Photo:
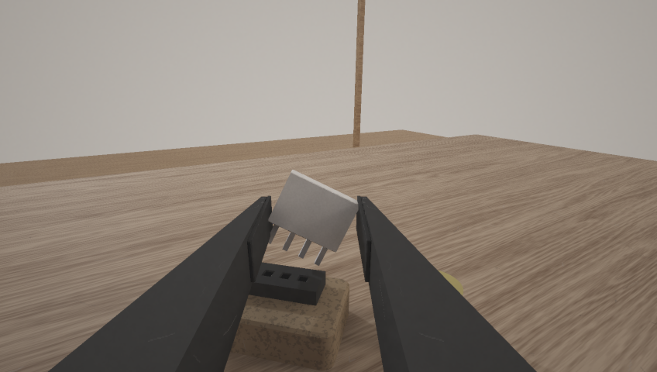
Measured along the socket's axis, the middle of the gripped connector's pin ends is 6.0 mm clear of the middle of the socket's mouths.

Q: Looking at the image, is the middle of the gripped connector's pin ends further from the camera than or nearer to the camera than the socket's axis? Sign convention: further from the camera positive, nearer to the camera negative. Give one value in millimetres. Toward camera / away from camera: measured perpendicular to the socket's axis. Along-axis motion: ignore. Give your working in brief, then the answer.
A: Lower end at x=292, y=253, socket at x=276, y=274
Gap along the axis ≈ 6.0 mm
Pushed straight in, it lands at x=293, y=264
Its miss has a component of 8.6 px further from the camera
Scale that way ≈ 1.18 px/mm
Offset = 8.6 / 1.18 = 7.3 mm
So: 7.3
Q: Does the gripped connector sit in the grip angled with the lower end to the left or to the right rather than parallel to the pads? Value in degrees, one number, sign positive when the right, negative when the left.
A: -26
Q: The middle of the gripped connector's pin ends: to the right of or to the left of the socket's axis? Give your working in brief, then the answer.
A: Lower end at x=292, y=253, socket at x=276, y=274
Gap along the axis ≈ 6.0 mm
Pushed straight in, it lands at x=293, y=264
Its miss has a component of 16.7 px to the right
Scale that way ≈ 2.26 px/mm
Offset = 16.7 / 2.26 = 7.4 mm
So: Right
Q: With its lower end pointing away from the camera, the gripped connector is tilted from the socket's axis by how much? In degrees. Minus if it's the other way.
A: -4
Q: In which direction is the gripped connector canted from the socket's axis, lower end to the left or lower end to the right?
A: Left
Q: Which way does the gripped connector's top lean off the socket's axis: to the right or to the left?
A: Right
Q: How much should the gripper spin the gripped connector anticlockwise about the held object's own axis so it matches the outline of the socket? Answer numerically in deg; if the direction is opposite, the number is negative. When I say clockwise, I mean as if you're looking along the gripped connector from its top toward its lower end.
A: -14
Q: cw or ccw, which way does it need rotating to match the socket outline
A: cw
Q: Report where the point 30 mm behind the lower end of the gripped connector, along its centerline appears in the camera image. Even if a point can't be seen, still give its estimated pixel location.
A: x=322, y=194
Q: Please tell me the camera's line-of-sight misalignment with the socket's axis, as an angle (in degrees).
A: 58°
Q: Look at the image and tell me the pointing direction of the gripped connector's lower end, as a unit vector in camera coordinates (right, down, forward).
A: [-0.44, 0.88, 0.15]
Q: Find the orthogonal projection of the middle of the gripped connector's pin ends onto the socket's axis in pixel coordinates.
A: x=276, y=262
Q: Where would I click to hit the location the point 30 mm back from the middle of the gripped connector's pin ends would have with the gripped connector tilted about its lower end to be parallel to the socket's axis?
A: x=291, y=190
